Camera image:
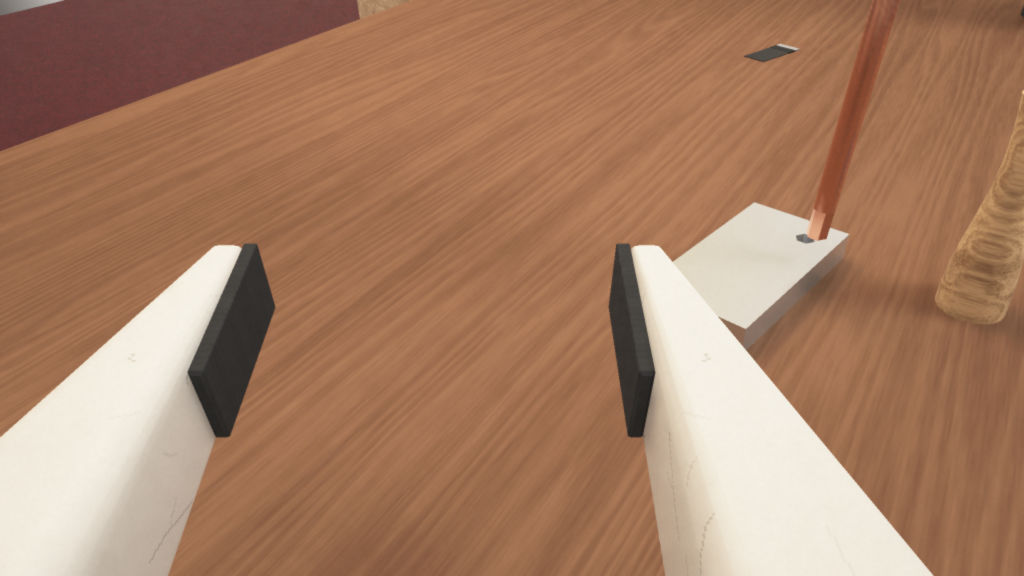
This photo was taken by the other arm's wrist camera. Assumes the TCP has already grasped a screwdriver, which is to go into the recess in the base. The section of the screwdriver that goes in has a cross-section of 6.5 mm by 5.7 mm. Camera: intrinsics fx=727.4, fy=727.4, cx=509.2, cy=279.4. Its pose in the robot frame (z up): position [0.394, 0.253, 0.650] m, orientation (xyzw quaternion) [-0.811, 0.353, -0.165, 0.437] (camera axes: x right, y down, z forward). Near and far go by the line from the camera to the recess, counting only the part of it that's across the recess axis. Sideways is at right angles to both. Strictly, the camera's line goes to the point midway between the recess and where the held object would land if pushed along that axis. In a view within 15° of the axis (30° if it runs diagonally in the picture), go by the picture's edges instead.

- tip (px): (816, 236)
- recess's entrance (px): (805, 238)
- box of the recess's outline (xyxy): [795, 233, 814, 243]
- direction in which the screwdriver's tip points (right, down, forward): [-0.02, 0.82, 0.57]
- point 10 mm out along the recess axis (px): (810, 212)
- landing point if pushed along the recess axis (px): (810, 262)
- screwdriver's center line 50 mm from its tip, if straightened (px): (851, 82)
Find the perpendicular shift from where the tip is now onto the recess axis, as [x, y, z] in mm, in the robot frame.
[13.2, 8.0, 0.0]
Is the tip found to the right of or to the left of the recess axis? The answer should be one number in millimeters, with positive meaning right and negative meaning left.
+3
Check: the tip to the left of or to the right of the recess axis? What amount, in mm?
right, 3 mm
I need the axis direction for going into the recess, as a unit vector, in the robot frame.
[0.00, 0.00, -1.00]
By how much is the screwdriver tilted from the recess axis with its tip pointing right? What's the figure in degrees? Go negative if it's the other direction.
-3
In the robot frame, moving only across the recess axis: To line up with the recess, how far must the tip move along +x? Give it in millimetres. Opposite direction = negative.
+13
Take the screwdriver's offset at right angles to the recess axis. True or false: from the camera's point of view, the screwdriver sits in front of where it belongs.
True
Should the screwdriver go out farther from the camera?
Yes
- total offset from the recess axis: 15 mm
